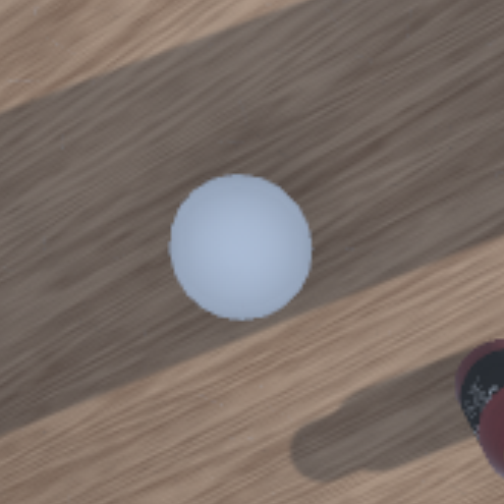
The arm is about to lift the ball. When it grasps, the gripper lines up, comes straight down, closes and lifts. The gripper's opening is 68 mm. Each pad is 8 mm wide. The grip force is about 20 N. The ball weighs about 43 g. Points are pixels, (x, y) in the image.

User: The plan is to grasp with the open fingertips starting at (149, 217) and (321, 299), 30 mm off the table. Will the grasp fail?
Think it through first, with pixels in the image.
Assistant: Way in: clear.
The fingers overlap it by 21 mm from their tips.
Width at the pads: 49 mm
Once gripped, the pads press on it about 10° from head-on.
Weight: about 43 g
Center of mass: (241, 248), 3 mm horizontally from the middle of where it's gripped
The pads can hold that.
Answer: No
